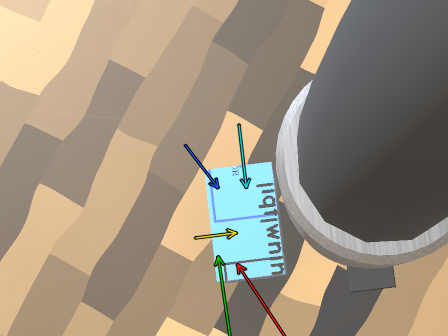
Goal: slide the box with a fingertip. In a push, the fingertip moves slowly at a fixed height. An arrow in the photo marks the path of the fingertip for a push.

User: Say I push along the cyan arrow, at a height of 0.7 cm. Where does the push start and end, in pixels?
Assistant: From (238, 124) to (246, 187)

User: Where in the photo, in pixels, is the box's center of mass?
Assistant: (248, 225)

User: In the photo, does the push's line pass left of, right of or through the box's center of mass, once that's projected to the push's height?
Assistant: Through it

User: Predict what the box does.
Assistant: It slides along with almost no turn.
